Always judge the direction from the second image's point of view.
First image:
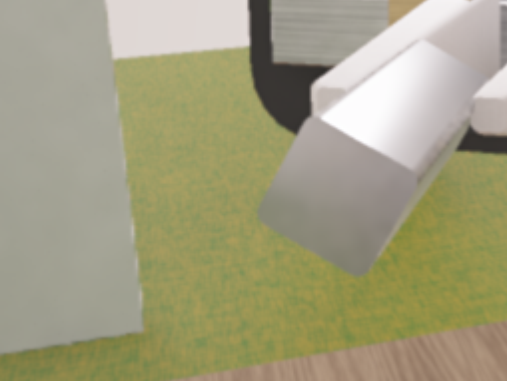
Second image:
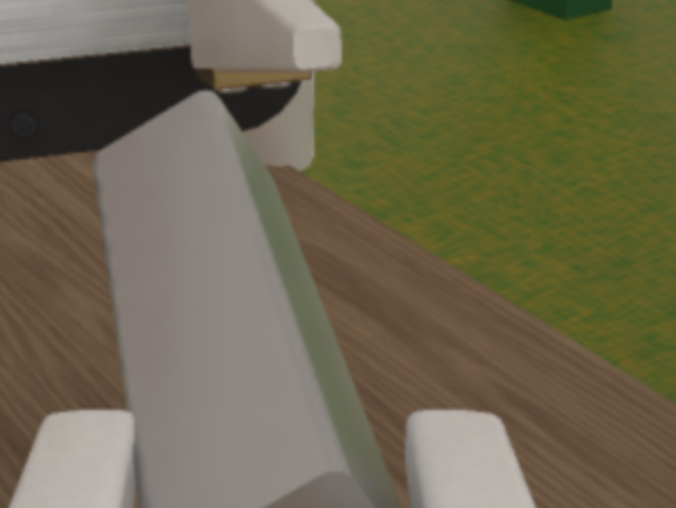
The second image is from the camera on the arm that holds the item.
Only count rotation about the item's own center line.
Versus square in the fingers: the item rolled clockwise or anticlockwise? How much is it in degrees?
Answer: 30 degrees anticlockwise
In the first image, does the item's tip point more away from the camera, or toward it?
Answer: Toward
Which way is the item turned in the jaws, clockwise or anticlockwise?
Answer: Anticlockwise
